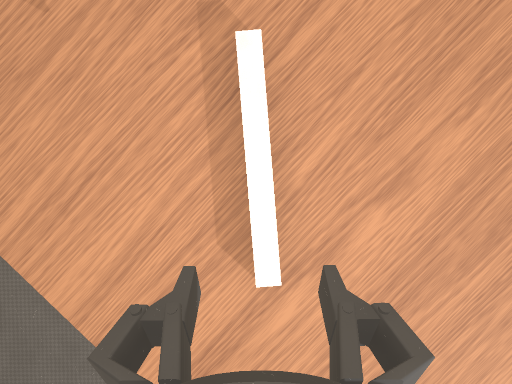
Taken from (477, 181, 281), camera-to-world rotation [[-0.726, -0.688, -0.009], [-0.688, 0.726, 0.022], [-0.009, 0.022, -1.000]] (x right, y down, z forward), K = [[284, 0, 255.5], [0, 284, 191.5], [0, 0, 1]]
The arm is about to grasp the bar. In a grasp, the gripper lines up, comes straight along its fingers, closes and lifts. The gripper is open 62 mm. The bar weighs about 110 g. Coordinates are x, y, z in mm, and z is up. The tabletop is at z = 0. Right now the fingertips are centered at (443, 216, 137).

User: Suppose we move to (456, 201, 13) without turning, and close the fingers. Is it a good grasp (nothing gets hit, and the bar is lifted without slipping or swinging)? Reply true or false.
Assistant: true

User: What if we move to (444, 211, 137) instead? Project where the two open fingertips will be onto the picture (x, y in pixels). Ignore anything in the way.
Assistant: (203, 273) and (325, 272)

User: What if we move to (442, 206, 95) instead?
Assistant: (224, 249) and (319, 249)

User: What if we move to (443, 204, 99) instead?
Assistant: (223, 247) and (320, 246)

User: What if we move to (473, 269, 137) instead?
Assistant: (84, 315) and (205, 315)
